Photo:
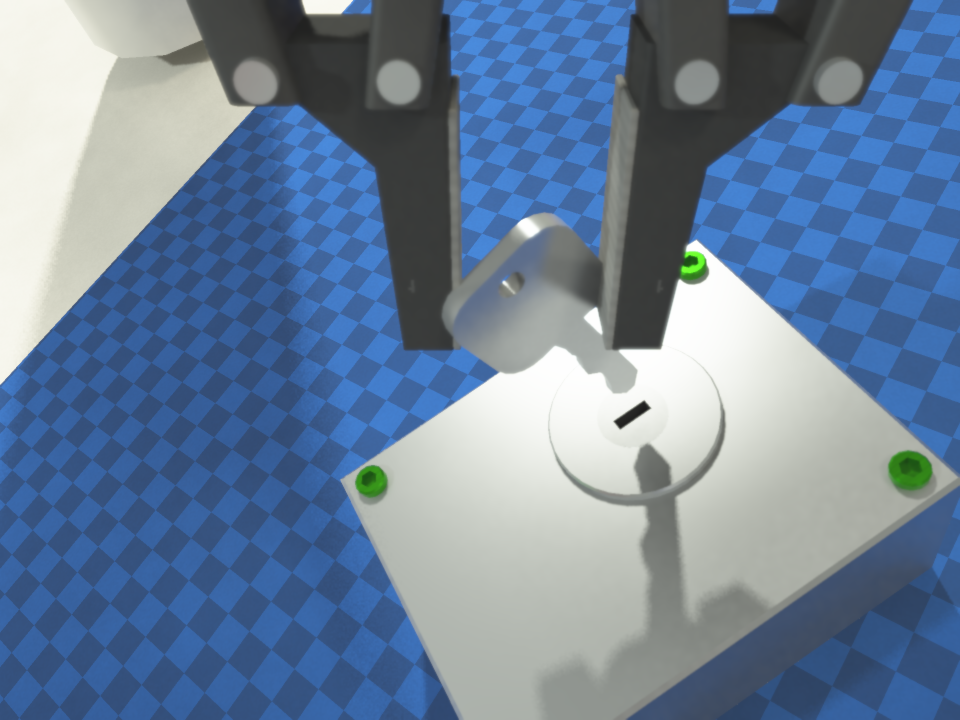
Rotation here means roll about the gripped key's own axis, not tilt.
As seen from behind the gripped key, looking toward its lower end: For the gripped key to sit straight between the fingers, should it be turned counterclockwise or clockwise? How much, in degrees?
clockwise, 35 deg
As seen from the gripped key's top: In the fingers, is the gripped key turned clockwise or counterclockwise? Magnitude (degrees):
counterclockwise, 35 deg
